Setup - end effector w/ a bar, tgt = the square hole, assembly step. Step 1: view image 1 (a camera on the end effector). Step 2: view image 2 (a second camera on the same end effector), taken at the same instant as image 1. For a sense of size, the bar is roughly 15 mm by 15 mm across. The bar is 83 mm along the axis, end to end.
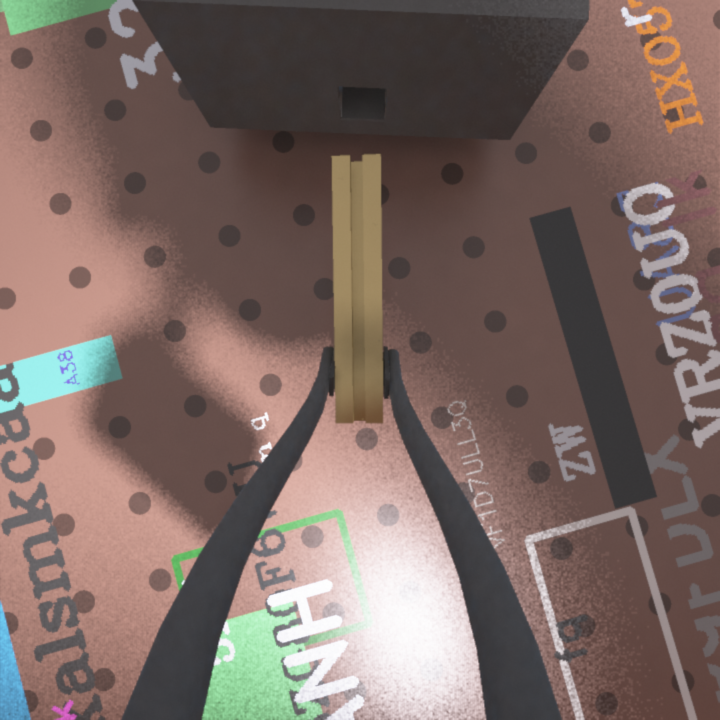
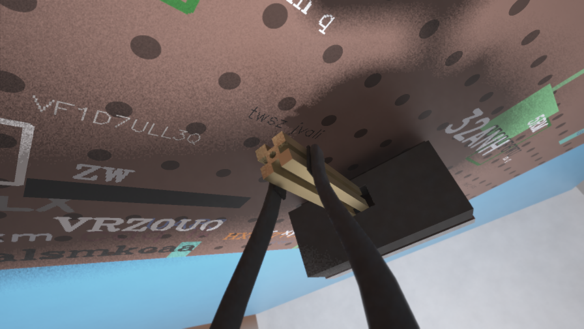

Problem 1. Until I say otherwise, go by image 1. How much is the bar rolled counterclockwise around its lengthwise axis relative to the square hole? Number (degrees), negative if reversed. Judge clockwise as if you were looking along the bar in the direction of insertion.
3
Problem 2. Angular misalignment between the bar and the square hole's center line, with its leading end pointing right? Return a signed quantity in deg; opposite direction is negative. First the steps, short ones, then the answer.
Leading end at (357, 166)
50 mm back along its center line: (359, 320)
If it were straight, that would be at (351, 319)
The difference has a component of 8.7 px right
At about 3.07 px/mm, that's 8.7 / 3.07 = 2.8 mm
Its rear end leans asin(2.8 / 50) = 3° that way, so its leading end points left
So: -3
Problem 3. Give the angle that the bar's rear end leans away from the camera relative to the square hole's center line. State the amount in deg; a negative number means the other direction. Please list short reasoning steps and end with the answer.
If it were straight, the bar would be seen about 62° from end-on
It's seen about 65° from end-on
Its rear end leans 65 - 62 = 3° away from the camera, so its leading end points towards the camera
So: 3
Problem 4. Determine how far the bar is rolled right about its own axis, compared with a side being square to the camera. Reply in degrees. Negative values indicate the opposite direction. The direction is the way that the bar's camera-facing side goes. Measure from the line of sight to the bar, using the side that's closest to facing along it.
-3
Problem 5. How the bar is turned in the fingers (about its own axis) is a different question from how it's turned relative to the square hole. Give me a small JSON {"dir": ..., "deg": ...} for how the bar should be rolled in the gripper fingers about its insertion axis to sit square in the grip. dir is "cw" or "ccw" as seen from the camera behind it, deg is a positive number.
{"dir": "cw", "deg": 3}
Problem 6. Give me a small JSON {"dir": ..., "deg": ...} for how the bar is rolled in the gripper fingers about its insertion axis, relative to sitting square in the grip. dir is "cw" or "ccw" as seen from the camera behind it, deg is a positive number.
{"dir": "ccw", "deg": 3}
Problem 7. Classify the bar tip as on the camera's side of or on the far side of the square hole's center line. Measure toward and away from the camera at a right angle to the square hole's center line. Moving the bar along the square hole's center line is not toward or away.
camera's side
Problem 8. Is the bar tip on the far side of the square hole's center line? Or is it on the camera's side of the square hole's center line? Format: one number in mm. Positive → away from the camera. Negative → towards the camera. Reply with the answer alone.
-9.3
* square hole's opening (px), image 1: (362, 105)
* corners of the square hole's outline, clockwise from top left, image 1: (338, 87), (387, 89), (384, 120), (341, 119)
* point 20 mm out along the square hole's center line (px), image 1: (360, 161)
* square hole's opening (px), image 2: (359, 199)
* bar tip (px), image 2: (353, 202)
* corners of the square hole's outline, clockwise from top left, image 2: (346, 194), (365, 184), (374, 204), (354, 213)
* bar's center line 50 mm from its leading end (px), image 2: (313, 179)
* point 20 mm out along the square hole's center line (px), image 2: (350, 192)
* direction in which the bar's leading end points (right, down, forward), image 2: [0.55, 0.34, 0.76]
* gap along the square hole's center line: 26.8 mm
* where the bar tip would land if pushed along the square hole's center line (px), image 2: (365, 210)
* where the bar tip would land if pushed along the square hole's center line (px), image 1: (361, 85)
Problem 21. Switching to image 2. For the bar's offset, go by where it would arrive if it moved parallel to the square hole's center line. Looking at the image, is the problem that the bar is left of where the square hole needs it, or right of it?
It's right of it.
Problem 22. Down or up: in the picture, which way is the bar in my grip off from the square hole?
down
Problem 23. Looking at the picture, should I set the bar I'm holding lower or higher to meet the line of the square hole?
higher
